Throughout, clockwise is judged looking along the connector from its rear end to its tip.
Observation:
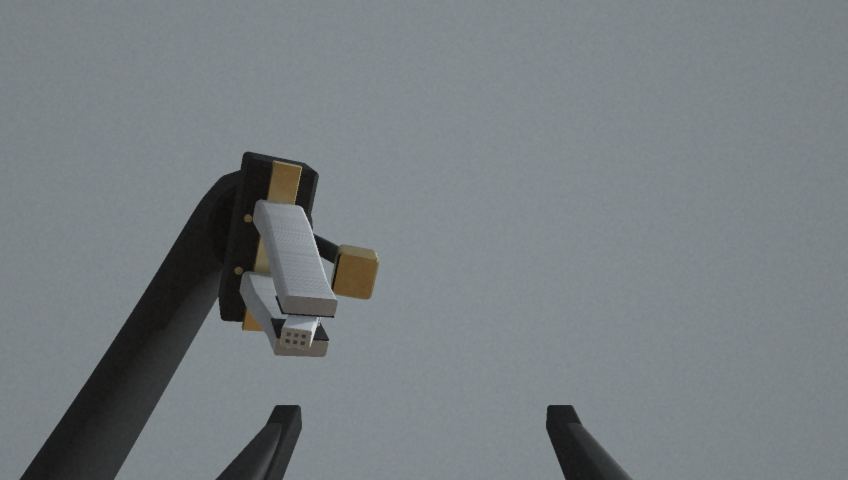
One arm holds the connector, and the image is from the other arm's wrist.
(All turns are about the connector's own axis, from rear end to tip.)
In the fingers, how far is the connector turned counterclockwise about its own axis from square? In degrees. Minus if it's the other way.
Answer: -3
